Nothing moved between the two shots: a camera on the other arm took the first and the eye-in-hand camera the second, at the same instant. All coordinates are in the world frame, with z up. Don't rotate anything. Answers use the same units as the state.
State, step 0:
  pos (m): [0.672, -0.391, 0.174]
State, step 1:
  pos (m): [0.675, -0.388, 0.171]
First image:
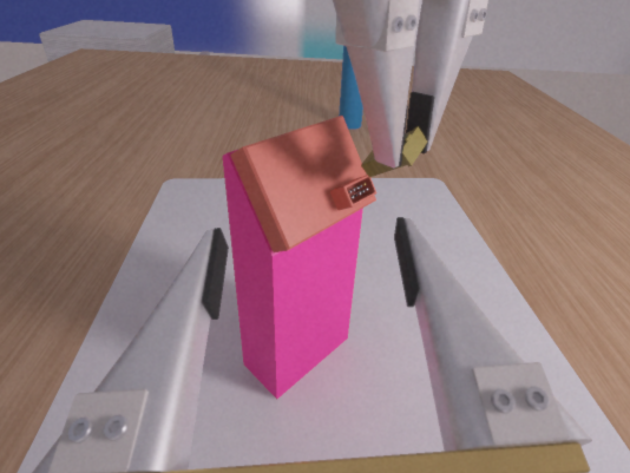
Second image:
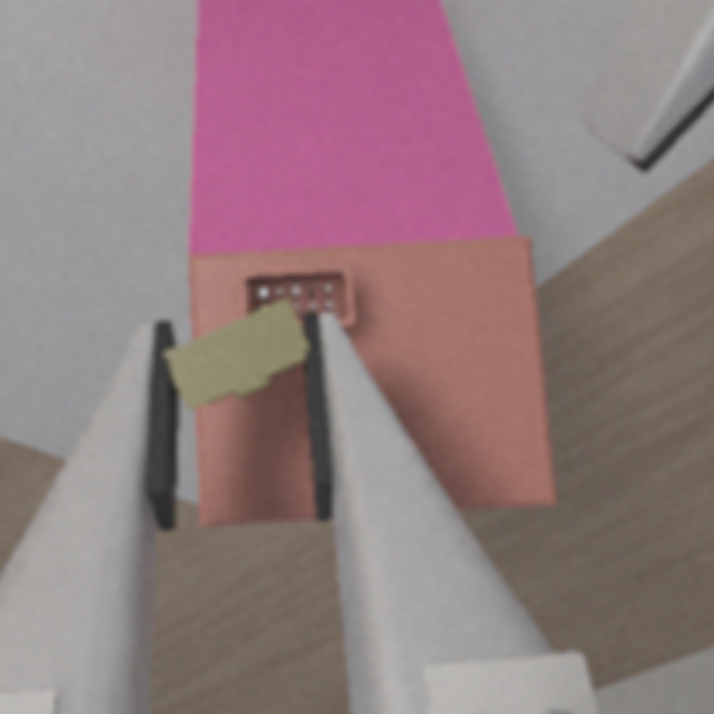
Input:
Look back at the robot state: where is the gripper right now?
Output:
[0.675, -0.388, 0.171]
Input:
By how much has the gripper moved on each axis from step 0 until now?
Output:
[0.003, 0.003, -0.003]
